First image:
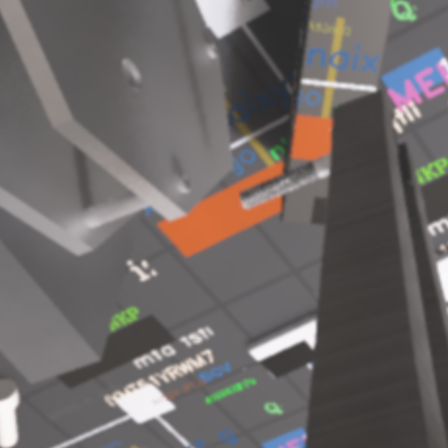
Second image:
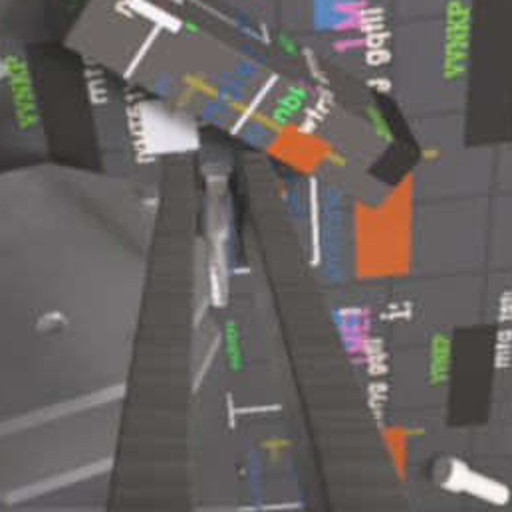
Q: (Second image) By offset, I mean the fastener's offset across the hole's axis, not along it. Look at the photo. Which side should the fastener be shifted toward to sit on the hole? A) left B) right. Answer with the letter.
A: A

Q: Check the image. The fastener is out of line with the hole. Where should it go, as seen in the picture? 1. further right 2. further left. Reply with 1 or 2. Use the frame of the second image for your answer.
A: 2

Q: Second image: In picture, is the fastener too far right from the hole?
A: Yes

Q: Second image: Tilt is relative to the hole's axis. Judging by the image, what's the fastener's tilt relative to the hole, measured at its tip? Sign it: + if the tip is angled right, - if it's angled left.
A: 2°
